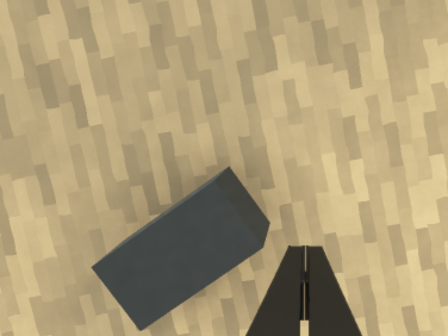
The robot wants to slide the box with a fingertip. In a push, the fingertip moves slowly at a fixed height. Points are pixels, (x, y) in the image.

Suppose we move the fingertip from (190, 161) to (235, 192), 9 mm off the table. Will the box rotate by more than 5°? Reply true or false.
true
